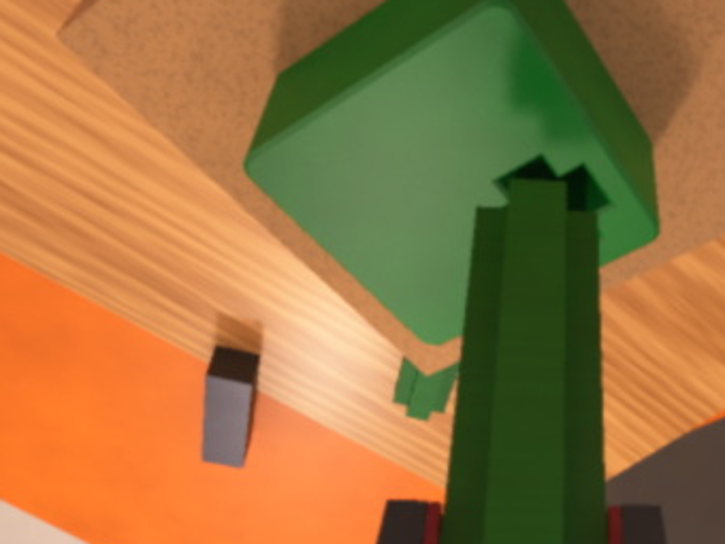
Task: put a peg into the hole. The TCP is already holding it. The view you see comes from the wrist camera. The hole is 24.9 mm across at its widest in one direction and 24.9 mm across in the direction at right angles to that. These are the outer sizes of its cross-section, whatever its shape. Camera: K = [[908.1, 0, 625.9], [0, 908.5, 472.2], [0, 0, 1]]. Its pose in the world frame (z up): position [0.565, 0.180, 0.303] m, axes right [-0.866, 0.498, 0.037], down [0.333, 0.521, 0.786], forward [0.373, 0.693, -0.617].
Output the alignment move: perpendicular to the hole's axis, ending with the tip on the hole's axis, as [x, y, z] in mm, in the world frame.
[5.2, 12.1, 0.0]
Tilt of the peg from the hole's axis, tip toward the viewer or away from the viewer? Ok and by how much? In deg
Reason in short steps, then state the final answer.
Tip at (537,231)
50 mm back along its center line: (529,419)
If it were straight, that would be at (529,419)
The difference has a component of 0.0 px toward the viewer
At about 3.99 px/mm, that's 0.0 / 3.99 = 0.0 mm
Its rear end leans asin(0.0 / 50) = 0° that way
=> 0 deg
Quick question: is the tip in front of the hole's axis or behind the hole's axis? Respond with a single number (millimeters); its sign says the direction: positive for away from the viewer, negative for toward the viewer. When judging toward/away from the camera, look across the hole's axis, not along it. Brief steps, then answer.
Tip at (537,231), hole at (550,211)
Gap along the axis ≈ 24.9 mm
Pushed straight in, it lands at (539,160)
Its miss has a component of 49.8 px toward the viewer
Scale that way ≈ 3.88 px/mm
Offset = 49.8 / 3.88 = 12.8 mm
=> -12.8
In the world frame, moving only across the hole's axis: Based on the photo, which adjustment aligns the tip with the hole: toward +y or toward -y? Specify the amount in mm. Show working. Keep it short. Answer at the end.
Move to the right ≈ 2.8 mm, along [-0.81, 0.58, 0.00]
Move away from the viewer ≈ 12.8 mm, along [0.58, 0.81, 0.00]
y: 2.8 × 0.58 + 12.8 × 0.81 = 12.0 mm
=> +y, 12.0 mm
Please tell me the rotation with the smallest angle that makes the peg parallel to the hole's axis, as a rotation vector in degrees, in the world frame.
[0, 0, 0]
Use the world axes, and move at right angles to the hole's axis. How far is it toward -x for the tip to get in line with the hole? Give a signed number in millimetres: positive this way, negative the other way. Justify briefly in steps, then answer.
Move to the right ≈ 2.8 mm, along [-0.81, 0.58, 0.00]
Move away from the viewer ≈ 12.8 mm, along [0.58, 0.81, 0.00]
x: 2.8 × -0.81 + 12.8 × 0.58 = 5.2 mm
=> -5.2
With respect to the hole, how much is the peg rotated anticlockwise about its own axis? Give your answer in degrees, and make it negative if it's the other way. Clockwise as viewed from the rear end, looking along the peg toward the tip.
-35
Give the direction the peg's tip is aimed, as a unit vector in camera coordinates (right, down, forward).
[-0.04, -0.79, 0.62]
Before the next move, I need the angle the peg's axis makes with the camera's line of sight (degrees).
37 deg
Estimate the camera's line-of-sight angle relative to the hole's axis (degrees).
36 deg
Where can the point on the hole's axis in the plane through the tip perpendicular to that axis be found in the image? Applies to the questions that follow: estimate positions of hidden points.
(549,282)
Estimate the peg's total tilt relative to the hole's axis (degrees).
0 deg
